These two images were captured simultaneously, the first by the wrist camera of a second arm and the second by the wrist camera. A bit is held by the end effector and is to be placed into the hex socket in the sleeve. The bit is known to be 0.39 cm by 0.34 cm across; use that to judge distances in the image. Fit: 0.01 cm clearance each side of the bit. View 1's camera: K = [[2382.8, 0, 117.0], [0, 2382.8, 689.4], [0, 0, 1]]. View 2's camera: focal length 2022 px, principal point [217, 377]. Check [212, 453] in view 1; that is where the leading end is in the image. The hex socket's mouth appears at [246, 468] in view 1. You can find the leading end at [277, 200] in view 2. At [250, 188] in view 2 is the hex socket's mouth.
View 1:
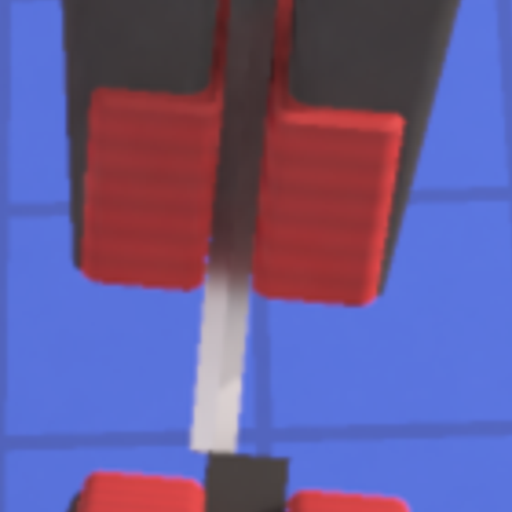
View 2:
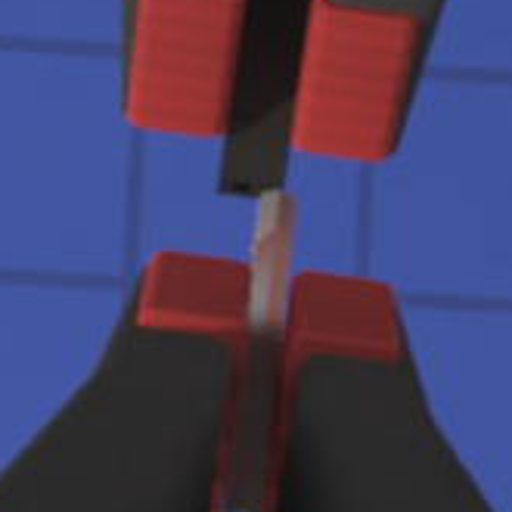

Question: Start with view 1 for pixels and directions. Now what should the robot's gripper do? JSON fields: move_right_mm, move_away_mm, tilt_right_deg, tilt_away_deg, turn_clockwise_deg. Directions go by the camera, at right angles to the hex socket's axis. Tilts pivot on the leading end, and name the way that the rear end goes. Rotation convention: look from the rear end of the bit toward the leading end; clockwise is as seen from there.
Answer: {"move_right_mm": 2.7, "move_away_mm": 0.5, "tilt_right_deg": 0, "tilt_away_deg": 24, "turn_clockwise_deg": 0}
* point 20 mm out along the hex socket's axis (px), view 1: [266, 228]
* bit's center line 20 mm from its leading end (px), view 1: [236, 189]
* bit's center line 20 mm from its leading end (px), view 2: [257, 373]
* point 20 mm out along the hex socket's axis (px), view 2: [220, 394]
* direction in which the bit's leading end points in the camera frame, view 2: [0.11, -0.82, 0.56]
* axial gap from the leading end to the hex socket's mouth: 0.8 mm
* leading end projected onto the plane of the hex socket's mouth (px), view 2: [278, 192]
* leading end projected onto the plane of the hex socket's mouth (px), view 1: [211, 463]
